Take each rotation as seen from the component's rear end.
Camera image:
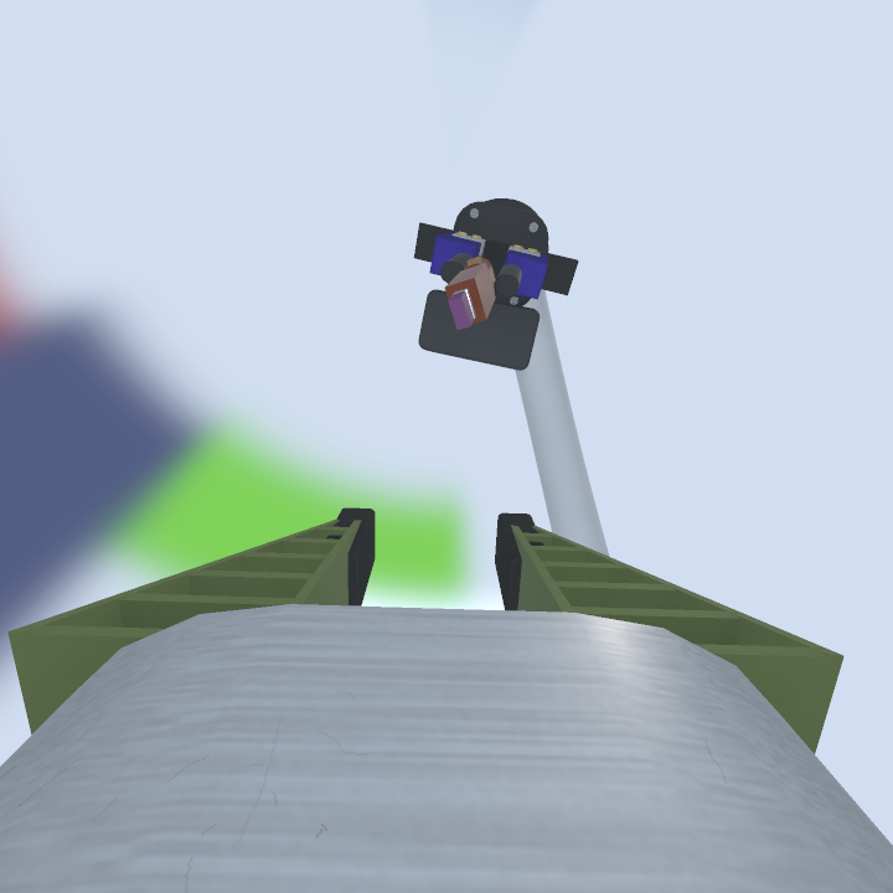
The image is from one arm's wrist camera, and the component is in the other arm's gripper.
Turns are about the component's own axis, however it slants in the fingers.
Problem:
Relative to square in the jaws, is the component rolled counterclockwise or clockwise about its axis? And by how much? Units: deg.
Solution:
clockwise, 30.1 deg
